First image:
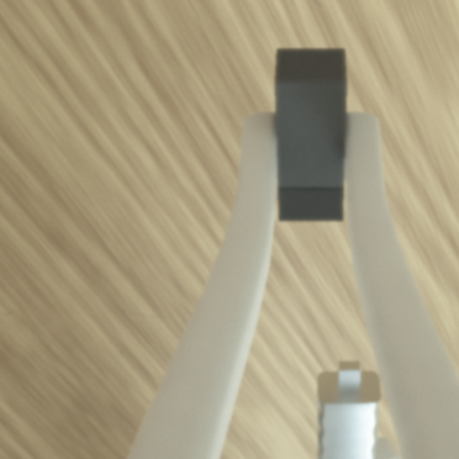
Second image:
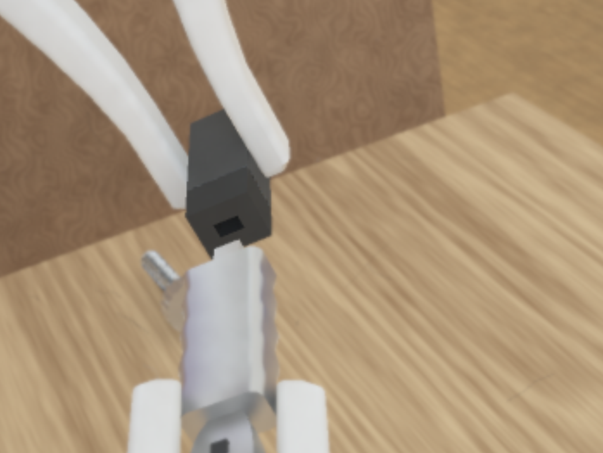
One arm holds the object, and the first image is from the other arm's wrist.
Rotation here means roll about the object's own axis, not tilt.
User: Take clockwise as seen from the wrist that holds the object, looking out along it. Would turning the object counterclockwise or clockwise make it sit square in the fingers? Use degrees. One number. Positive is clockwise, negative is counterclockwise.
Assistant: +26
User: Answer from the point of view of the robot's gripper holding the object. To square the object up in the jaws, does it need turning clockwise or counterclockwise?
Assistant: clockwise
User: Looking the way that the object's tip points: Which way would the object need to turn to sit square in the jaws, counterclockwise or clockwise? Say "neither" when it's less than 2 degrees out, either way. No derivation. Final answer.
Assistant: clockwise
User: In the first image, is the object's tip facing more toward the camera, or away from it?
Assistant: toward
